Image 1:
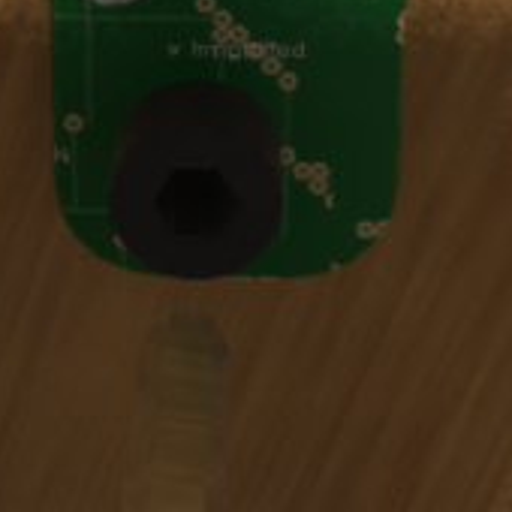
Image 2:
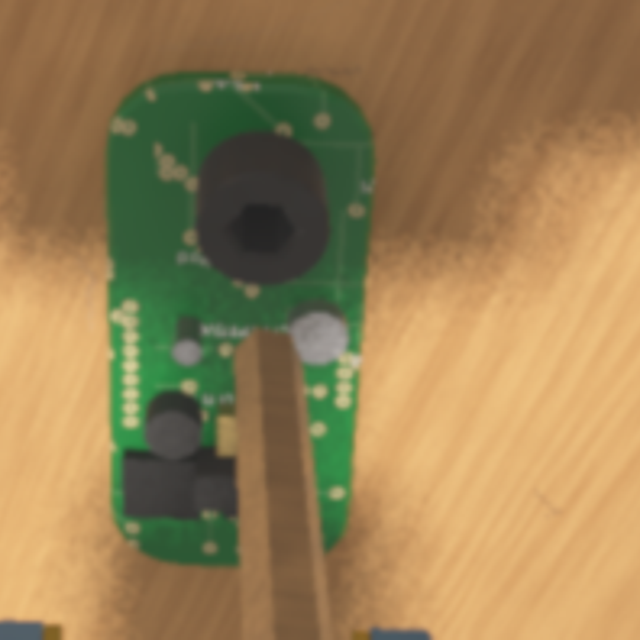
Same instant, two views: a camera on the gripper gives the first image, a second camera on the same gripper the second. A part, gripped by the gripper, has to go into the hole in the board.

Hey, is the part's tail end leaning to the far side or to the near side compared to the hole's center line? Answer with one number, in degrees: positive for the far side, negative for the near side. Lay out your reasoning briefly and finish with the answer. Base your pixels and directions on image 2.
If it were straight, the part would be seen about 41° from end-on
It's seen about 39° from end-on
Its tail end leans 41 - 39 = 2° to the near side, so its tip points to the far side
=> -2

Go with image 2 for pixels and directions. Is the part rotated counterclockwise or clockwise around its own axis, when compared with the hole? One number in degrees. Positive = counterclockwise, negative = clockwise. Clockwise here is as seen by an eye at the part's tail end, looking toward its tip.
-9

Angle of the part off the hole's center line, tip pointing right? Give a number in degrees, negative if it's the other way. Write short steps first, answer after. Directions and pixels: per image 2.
Tip at [268, 352]
20 mm back along its center line: [279, 524]
If it were straight, that would be at [276, 531]
The difference has a component of 3.9 px right
At about 12.7 px/mm, that's 3.9 / 12.7 = 0.3 mm
Its tail end leans asin(0.3 / 20) = 1° that way, so its tip points left
=> -1

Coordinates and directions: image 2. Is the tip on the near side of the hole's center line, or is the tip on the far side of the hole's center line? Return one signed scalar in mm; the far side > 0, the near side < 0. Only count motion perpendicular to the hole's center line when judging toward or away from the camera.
0.0
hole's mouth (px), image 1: [195, 205]
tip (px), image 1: [186, 341]
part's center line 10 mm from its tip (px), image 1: [178, 437]
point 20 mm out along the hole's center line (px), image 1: [185, 352]
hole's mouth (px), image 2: [262, 232]
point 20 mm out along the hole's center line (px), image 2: [268, 362]
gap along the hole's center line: 18.7 mm
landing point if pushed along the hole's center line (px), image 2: [262, 232]
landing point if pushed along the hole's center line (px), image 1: [195, 205]

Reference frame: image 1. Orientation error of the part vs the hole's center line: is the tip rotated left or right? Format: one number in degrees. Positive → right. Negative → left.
1

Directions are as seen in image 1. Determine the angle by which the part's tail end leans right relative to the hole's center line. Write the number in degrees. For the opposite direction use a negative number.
-1
